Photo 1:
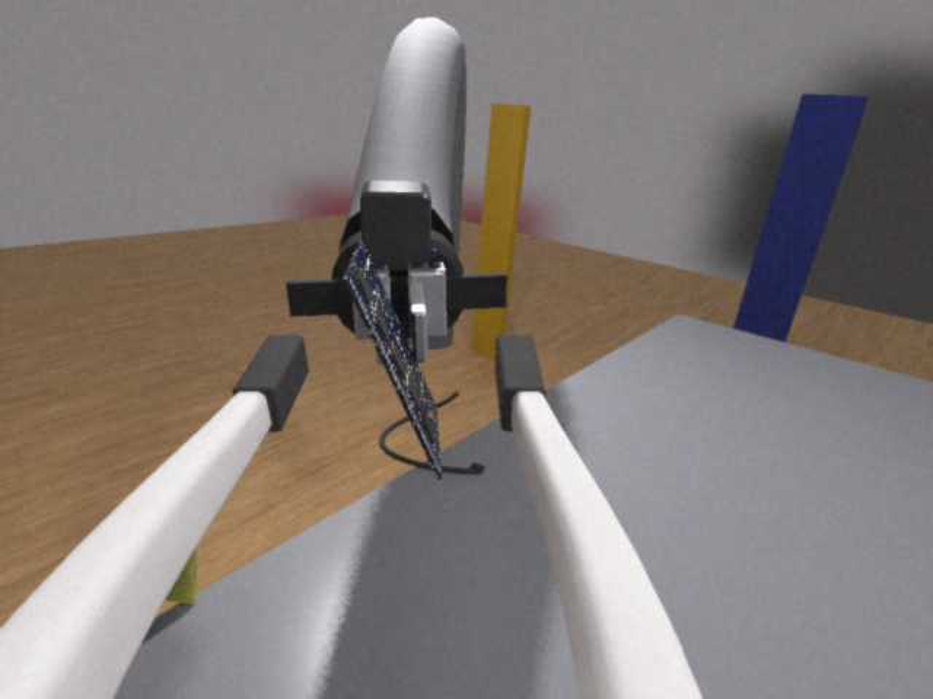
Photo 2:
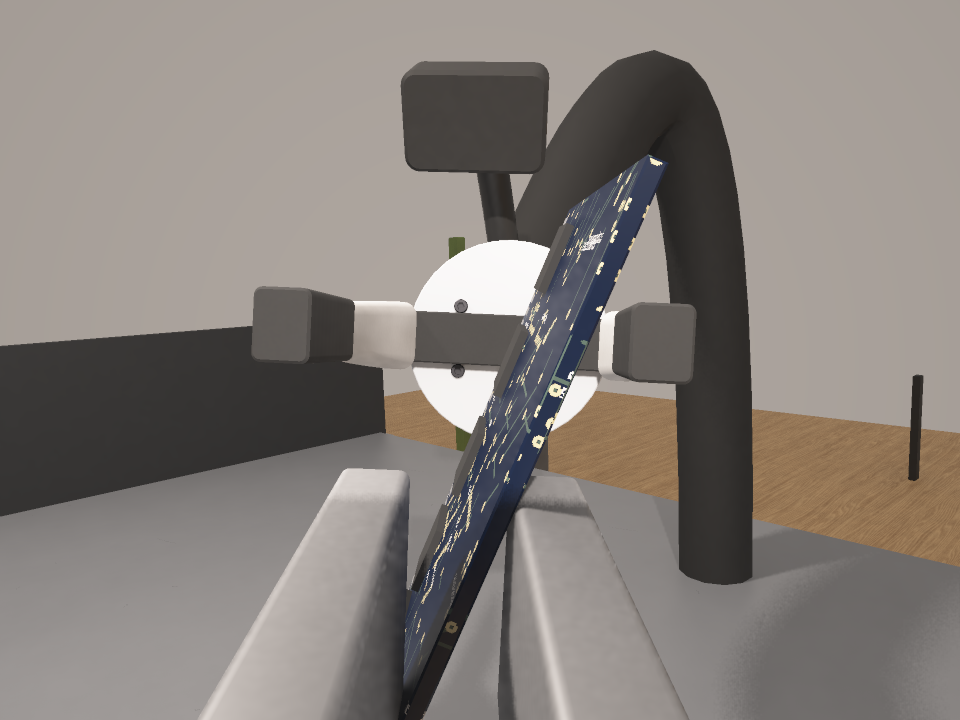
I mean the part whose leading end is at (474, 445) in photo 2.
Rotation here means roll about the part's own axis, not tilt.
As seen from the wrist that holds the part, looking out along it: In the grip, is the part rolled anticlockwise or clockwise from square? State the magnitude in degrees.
20° clockwise
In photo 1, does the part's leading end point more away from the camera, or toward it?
Toward
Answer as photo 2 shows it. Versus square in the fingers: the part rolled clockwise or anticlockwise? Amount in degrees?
20° clockwise
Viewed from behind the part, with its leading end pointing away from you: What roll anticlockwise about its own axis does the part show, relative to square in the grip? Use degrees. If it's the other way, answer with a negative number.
-20
